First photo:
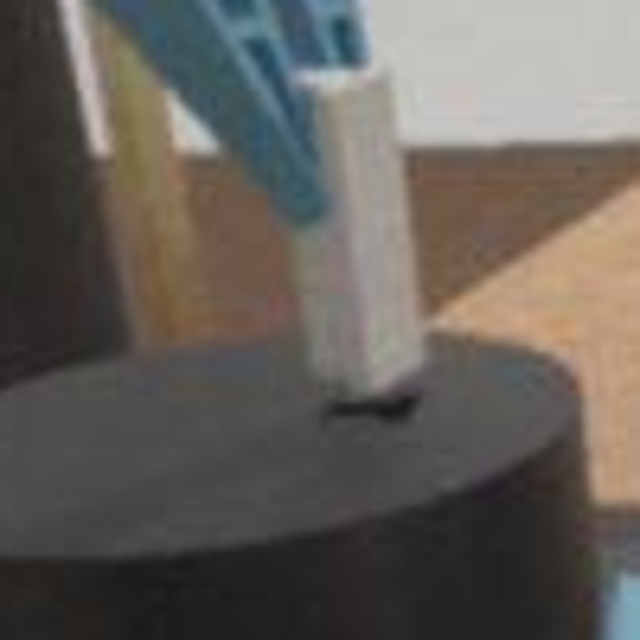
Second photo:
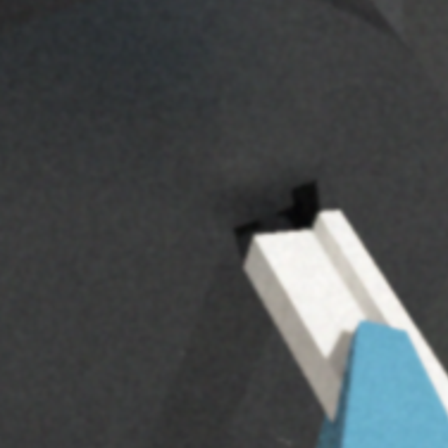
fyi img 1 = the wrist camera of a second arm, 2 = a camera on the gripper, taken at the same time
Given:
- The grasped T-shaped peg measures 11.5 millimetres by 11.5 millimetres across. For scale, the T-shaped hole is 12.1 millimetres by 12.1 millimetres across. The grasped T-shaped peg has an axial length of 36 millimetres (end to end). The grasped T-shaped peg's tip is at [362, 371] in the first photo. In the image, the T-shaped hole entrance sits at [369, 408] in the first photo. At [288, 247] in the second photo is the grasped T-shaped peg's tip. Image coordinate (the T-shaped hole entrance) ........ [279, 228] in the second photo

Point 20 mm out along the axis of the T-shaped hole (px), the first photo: [345, 248]
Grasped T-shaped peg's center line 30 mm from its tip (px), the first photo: [328, 127]
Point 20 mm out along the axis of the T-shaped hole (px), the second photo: [338, 330]
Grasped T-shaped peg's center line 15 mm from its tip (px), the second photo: [338, 330]
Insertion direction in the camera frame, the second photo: [-0.40, -0.72, 0.57]
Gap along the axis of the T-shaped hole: 4.6 mm
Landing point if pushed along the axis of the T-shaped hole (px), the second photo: [276, 225]
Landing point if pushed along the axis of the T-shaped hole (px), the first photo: [367, 406]

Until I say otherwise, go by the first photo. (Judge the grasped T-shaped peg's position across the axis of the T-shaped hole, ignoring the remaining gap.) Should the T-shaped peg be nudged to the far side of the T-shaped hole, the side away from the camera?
No

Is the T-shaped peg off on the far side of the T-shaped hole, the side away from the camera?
Yes

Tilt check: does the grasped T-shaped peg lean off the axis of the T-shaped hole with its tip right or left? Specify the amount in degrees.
Left, 1°

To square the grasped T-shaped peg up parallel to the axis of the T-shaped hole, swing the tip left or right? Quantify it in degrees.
Right, 1°

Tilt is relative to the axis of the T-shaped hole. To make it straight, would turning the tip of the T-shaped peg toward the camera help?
Yes

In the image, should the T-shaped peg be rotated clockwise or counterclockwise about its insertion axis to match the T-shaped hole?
counterclockwise
